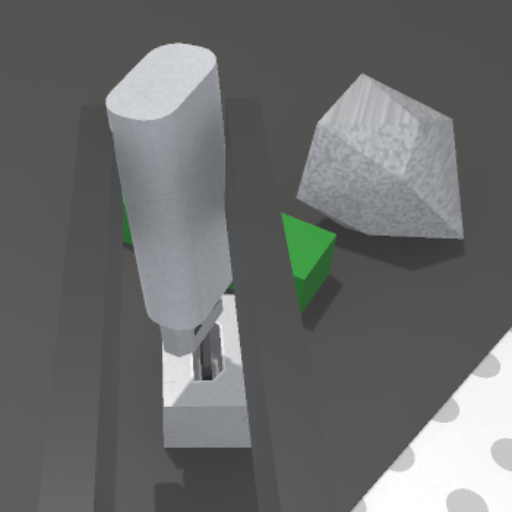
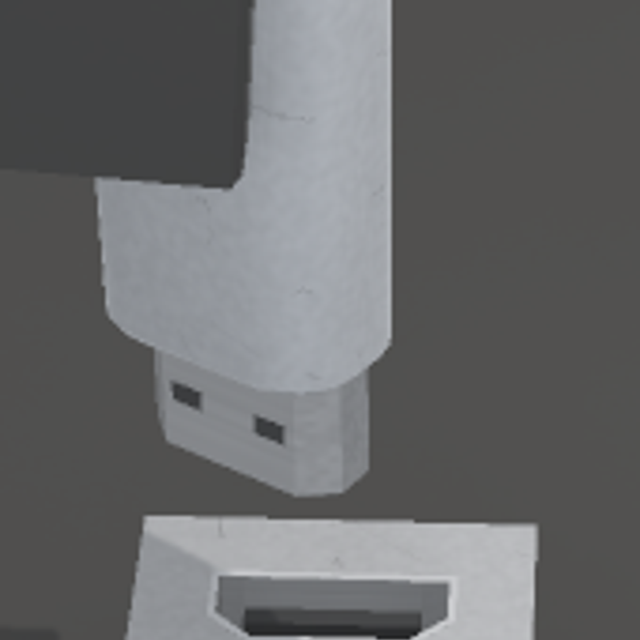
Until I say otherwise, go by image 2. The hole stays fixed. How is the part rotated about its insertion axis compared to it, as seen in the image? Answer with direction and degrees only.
clockwise 32 degrees
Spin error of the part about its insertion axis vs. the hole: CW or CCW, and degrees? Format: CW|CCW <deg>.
CW 32
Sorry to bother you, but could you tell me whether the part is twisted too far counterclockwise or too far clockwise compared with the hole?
Clockwise
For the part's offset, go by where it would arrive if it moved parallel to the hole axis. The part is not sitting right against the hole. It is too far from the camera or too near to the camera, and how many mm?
Too far from the camera, by 2.6 mm.
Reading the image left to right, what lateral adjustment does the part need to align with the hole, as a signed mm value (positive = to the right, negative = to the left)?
+4.3 mm
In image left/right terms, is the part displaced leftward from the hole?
Yes
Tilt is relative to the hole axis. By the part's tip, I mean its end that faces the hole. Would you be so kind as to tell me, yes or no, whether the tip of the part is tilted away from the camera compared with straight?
No
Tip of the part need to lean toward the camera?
No
